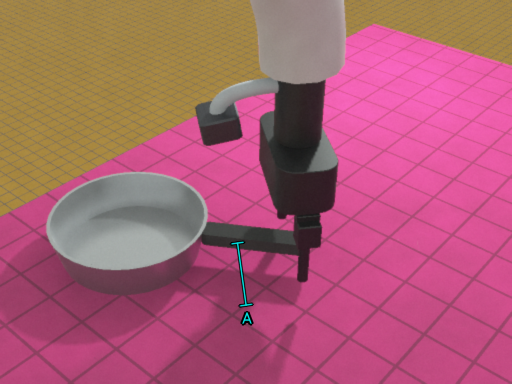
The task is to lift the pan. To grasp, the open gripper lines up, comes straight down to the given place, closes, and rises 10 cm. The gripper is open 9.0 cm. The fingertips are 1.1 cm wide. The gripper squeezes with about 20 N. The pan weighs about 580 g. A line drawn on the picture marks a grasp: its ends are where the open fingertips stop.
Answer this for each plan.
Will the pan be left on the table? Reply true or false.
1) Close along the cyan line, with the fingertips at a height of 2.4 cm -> true
